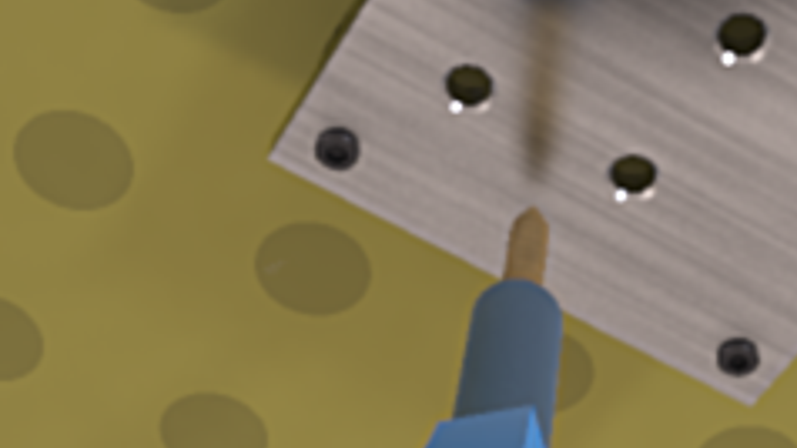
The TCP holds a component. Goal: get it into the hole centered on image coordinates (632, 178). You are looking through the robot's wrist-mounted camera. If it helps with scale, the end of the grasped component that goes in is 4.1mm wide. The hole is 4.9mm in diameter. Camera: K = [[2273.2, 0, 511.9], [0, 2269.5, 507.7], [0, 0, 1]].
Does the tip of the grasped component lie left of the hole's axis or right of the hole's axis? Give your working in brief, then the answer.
Tip at (533, 207), hole at (632, 178)
Gap along the axis ≈ 1.8 mm
Pushed straight in, it lands at (534, 197)
Its miss has a component of 97.0 px left
Scale that way ≈ 9.52 px/mm
Offset = 97.0 / 9.52 = 10.2 mm
=> left
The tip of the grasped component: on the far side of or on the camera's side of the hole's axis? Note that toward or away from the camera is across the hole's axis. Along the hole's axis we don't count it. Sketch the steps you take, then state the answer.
Tip at (533, 207), hole at (632, 178)
Gap along the axis ≈ 1.8 mm
Pushed straight in, it lands at (534, 197)
Its miss has a component of 26.2 px away from the camera
Scale that way ≈ 7.86 px/mm
Offset = 26.2 / 7.86 = 3.3 mm
=> far side
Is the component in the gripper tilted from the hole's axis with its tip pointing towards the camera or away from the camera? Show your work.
If it were straight, the component would be seen about 36° from end-on
It's seen about 23° from end-on
Its tail end leans 36 - 23 = 13° towards the camera, so its tip points away from the camera
=> away
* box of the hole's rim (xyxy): [609, 158, 656, 197]
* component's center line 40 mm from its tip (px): (508, 378)
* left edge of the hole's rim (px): (609, 176)
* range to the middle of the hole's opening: 24.1 cm
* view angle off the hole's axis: 35 degrees
